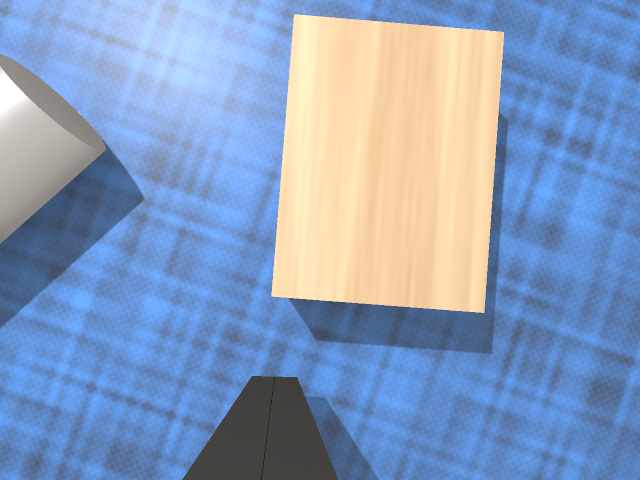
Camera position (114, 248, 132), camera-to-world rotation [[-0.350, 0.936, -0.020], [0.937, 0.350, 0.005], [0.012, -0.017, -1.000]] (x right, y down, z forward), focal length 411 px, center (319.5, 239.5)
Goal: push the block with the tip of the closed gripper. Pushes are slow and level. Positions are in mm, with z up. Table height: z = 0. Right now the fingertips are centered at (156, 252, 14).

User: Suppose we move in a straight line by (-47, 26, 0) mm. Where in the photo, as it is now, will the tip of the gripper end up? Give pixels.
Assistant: (418, 268)

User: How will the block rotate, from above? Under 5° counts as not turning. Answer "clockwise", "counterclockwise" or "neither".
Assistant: counterclockwise

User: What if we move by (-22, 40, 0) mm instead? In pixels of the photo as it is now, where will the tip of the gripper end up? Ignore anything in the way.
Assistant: (432, 363)

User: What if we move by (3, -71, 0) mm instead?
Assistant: (38, 311)

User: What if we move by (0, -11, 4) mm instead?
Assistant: (236, 380)
